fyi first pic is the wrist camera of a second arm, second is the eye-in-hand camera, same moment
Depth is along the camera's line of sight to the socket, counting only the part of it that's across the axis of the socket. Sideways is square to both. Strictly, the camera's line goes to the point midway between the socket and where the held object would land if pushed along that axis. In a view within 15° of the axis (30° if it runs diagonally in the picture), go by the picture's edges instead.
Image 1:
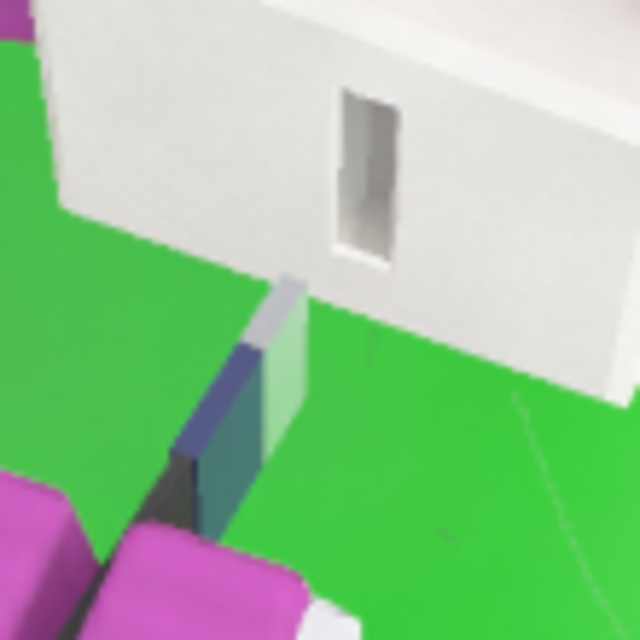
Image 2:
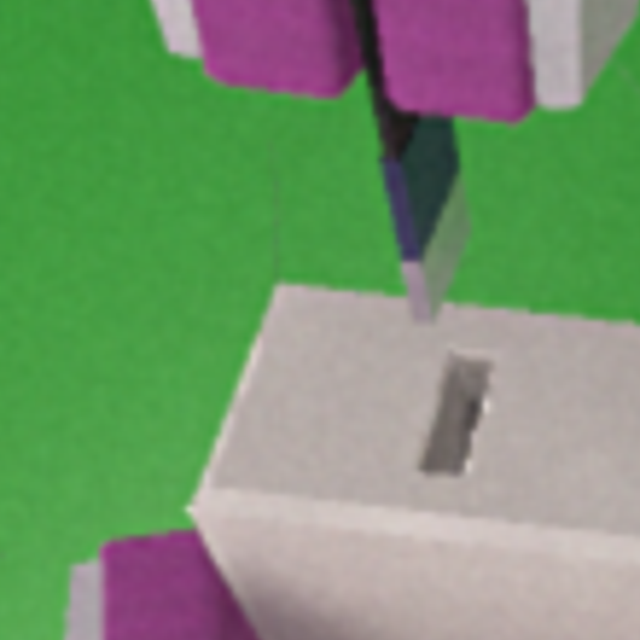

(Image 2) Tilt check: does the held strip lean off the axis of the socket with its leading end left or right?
left

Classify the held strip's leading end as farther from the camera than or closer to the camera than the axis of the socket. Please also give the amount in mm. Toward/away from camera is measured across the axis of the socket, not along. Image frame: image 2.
2.1 mm farther

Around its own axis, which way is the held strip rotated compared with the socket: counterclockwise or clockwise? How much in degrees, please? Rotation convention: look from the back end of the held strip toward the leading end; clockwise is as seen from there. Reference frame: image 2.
2 deg clockwise
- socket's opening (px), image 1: x=364, y=183
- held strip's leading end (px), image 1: x=293, y=338
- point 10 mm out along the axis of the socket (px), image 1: x=275, y=336
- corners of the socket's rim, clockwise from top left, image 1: x=337, y=91, x=395, y=113, x=388, y=266, x=335, y=247
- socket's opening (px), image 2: x=457, y=410
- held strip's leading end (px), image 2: x=443, y=274
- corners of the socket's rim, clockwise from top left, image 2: x=454, y=351, x=496, y=356, x=461, y=472, x=417, y=467
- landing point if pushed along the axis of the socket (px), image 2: x=469, y=379
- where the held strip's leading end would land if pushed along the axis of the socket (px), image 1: x=359, y=222

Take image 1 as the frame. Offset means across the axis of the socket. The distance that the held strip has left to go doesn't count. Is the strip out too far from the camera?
Yes

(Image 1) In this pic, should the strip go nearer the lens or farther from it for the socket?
Nearer
